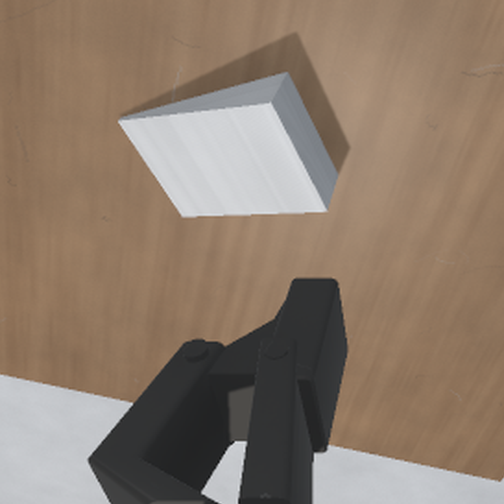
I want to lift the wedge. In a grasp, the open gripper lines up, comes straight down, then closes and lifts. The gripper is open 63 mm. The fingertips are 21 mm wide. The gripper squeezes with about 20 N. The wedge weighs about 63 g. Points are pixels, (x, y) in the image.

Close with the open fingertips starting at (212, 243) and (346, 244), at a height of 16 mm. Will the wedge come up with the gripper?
No.
